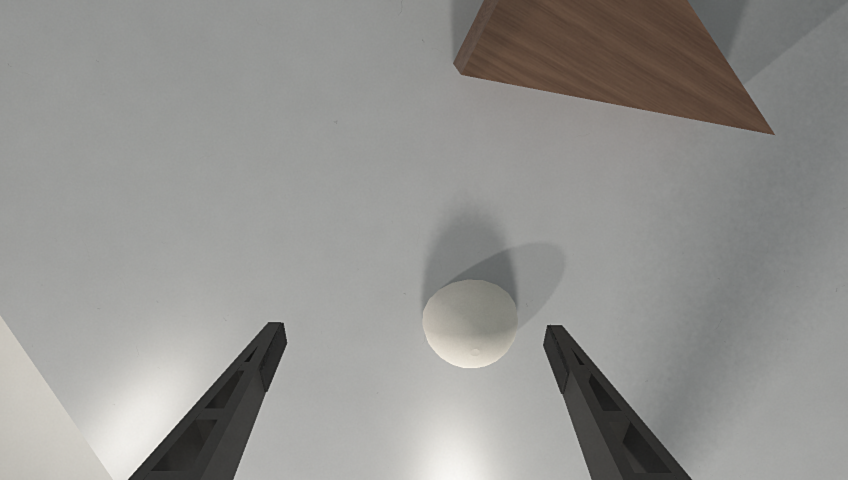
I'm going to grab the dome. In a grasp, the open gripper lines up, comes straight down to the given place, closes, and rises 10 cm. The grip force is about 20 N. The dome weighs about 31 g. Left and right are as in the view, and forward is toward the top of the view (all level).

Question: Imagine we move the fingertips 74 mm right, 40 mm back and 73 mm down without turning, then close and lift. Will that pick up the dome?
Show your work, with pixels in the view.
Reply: Open fingertips: (468, 299) and (631, 301)
Their height above the table: 15 mm
Way in: a finger hits the dome at (468, 311).
Answer: No.
